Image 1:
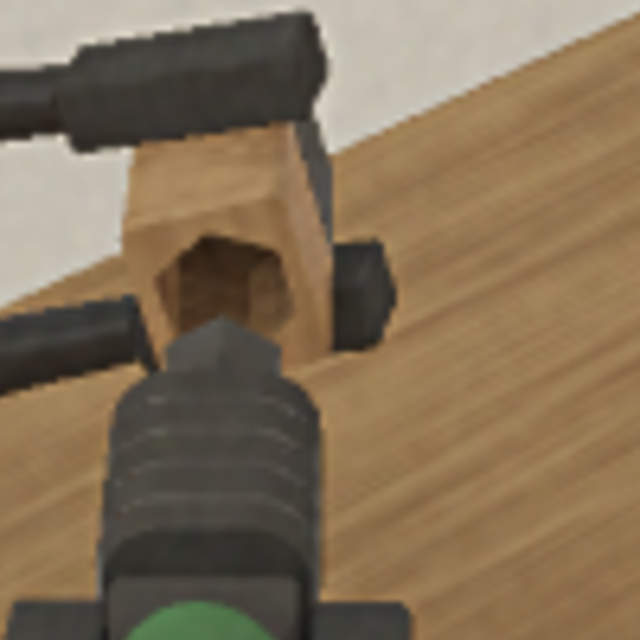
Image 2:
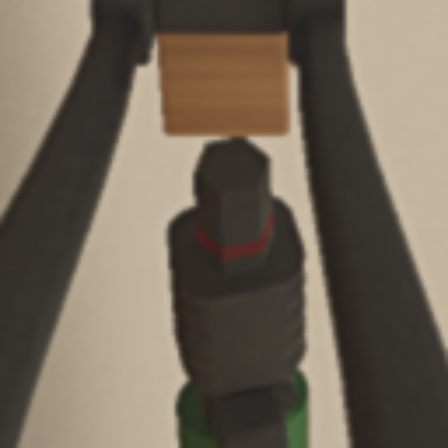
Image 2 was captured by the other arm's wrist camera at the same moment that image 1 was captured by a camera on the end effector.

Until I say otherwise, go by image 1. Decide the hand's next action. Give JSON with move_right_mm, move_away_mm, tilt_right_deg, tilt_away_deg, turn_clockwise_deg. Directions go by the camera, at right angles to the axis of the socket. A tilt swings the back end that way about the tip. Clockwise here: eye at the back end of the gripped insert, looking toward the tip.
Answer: {"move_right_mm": -0.2, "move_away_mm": 0.0, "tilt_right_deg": 0, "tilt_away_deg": 0, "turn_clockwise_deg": -15}
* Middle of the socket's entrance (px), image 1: [225, 296]
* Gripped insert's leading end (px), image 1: [222, 372]
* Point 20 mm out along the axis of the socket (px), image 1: [215, 436]
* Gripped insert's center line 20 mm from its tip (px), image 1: [213, 524]
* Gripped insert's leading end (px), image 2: [231, 163]
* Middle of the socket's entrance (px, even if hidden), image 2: [228, 93]
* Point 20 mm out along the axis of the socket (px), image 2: [234, 216]
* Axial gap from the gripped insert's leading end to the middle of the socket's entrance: 11.3 mm
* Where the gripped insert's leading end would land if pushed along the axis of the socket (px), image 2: [228, 91]
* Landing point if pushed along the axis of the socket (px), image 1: [228, 296]
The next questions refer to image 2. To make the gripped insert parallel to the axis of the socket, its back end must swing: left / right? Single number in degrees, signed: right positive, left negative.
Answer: 0
